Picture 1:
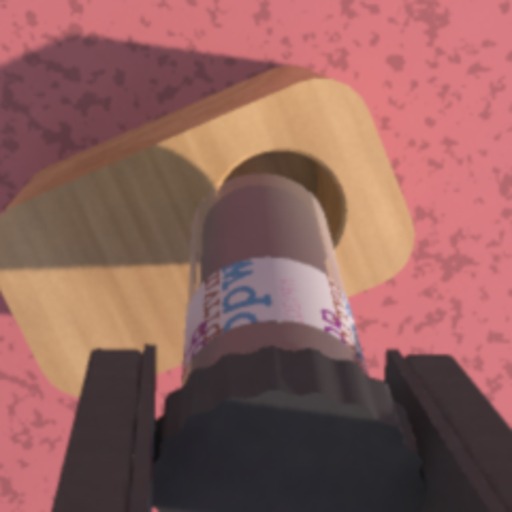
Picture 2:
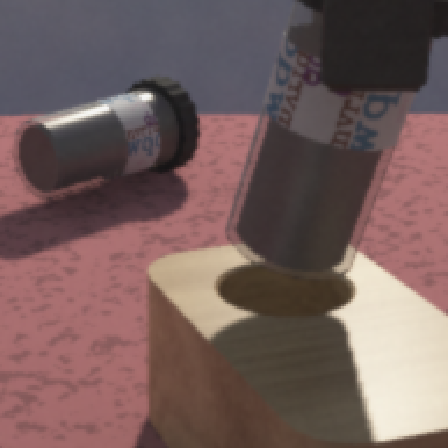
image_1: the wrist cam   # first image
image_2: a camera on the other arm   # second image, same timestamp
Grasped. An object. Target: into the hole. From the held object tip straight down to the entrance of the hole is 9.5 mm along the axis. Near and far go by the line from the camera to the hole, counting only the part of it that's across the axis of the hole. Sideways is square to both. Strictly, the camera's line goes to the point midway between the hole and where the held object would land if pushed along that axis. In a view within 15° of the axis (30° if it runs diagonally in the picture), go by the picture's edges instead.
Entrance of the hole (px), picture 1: (278, 214)
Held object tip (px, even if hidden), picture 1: (258, 229)
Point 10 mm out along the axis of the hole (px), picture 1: (287, 231)
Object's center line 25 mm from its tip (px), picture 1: (267, 324)
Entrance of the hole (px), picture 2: (284, 287)
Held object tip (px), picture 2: (287, 250)
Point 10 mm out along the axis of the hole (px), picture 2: (286, 237)
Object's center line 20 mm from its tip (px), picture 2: (320, 149)
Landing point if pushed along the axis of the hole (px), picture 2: (284, 298)
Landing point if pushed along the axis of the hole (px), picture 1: (252, 213)

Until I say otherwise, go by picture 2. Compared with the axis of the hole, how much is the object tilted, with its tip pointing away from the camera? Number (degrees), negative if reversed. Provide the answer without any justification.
3

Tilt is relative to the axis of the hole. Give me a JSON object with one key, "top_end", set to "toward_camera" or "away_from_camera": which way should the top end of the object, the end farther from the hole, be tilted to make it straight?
{"top_end": "away_from_camera"}

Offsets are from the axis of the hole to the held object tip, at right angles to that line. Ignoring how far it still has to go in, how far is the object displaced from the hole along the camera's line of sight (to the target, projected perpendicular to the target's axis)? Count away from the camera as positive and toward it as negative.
-5.0 mm

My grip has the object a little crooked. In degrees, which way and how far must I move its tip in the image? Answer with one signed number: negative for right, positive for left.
-14°

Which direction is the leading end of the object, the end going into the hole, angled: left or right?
left
